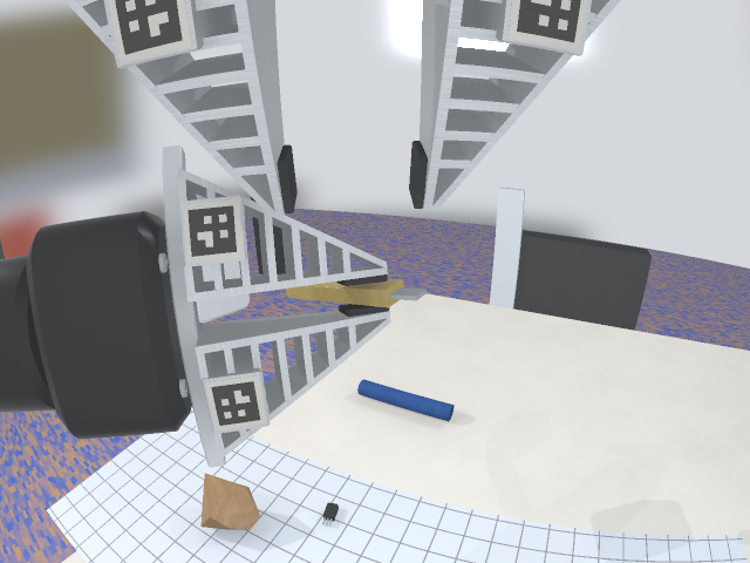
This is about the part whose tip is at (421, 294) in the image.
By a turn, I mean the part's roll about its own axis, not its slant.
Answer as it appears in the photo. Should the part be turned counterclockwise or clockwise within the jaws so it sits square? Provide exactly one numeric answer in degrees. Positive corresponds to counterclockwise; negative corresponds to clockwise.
-12
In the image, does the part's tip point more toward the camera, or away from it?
Toward
